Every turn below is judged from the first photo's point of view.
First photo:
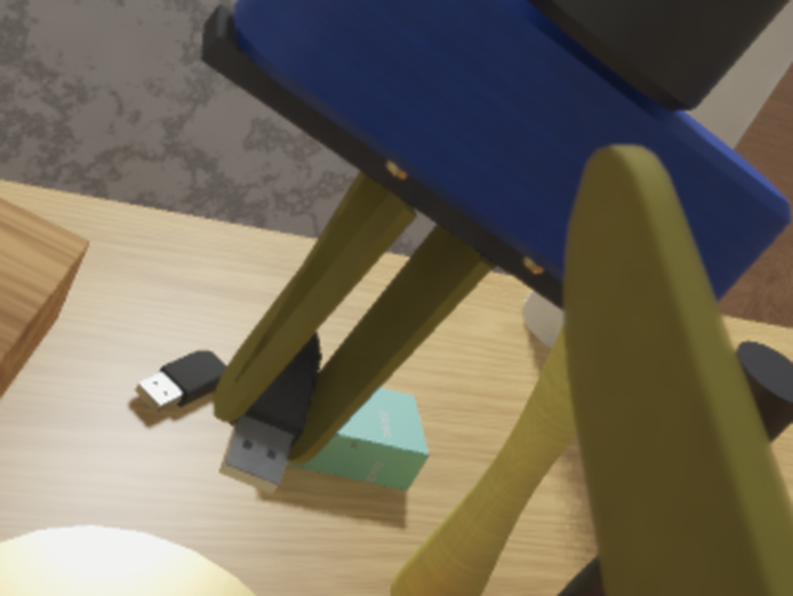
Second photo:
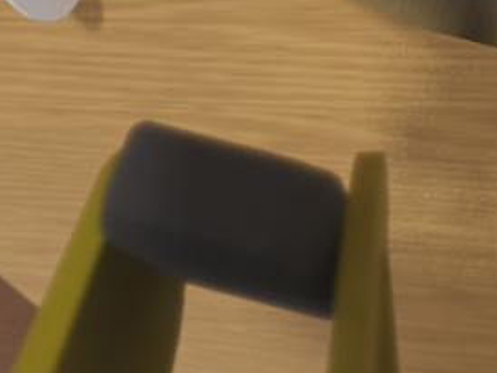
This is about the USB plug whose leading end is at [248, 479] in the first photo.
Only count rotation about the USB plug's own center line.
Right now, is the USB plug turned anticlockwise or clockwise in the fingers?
Anticlockwise

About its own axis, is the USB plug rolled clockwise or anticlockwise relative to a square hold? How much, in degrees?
Anticlockwise, 15°
